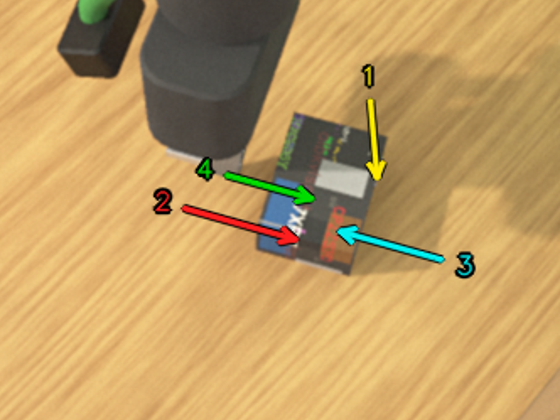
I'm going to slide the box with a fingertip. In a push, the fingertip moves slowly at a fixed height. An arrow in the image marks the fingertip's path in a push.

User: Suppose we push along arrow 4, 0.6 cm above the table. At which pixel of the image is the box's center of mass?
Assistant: (321, 193)

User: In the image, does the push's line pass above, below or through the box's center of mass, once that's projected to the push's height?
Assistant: Through it

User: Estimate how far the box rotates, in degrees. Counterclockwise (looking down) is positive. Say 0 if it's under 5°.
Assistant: 0
